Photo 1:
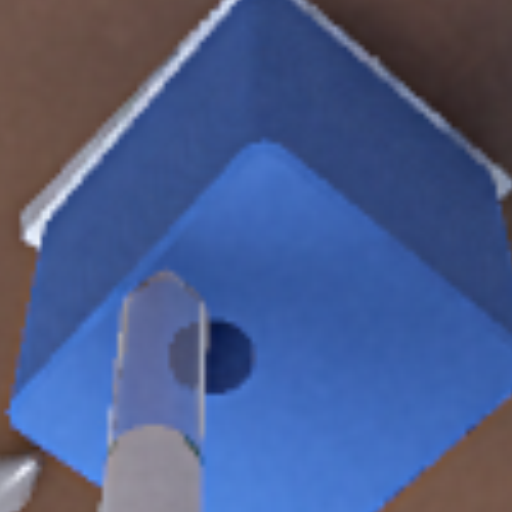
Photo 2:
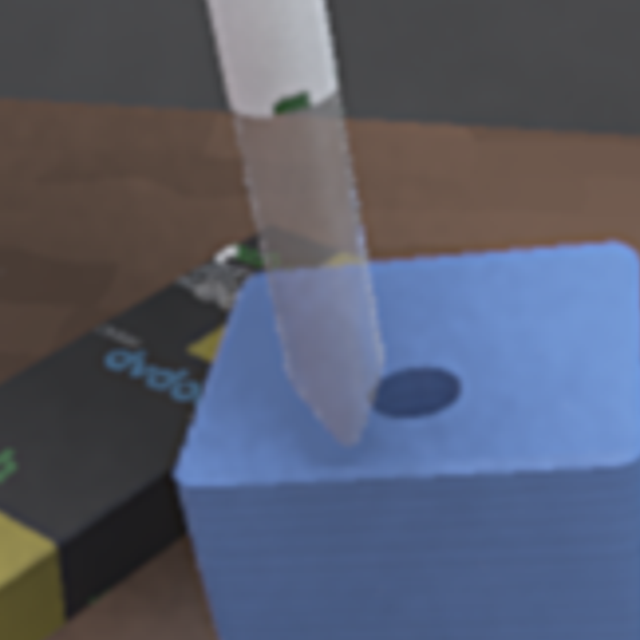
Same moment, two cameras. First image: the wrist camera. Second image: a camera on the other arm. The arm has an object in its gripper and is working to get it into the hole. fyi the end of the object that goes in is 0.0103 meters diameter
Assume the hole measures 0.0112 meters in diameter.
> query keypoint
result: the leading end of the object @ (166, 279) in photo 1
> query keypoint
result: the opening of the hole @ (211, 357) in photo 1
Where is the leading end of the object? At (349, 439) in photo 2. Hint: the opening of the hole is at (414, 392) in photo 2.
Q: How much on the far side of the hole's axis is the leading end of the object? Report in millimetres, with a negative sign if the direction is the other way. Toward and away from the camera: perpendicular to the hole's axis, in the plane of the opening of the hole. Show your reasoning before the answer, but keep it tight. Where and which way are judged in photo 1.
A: Photo 1: tip at (166, 279), hole at (211, 357)
Photo 2: tip at (349, 439), hole at (414, 392)
Let g be the gap along the axis, d the offset away from photo 1's camera, and s the offset to the right in photo 1
s ≈ -6.2 mm
In photo 1 it looks -9.3 mm out along the axis: 0.52 g + 0.85 d + 0.02 s = -9.3
In photo 2 it looks -4.0 mm out along the axis: 0.85 g + 0.25 d + 0.47 s = -4.0
Solving: g = 2.3 mm, d = -12.2 mm
Final answer: -12.2

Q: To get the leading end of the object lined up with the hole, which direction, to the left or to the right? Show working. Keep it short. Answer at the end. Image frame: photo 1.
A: Tip at (166, 279), hole at (211, 357)
Gap along the axis ≈ 2.3 mm
Pushed straight in, it lands at (167, 270)
Its miss has a component of 49.1 px to the left
Scale that way ≈ 7.94 px/mm
Offset = 49.1 / 7.94 = 6.2 mm
Final answer: right
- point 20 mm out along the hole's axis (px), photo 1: (208, 446)
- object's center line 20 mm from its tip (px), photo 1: (160, 365)
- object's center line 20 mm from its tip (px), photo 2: (319, 280)
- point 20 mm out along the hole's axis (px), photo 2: (392, 238)
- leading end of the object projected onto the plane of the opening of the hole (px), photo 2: (352, 455)

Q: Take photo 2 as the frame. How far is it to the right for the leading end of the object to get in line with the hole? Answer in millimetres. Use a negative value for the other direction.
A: 8.2

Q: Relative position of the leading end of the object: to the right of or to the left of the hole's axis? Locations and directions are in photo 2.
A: left
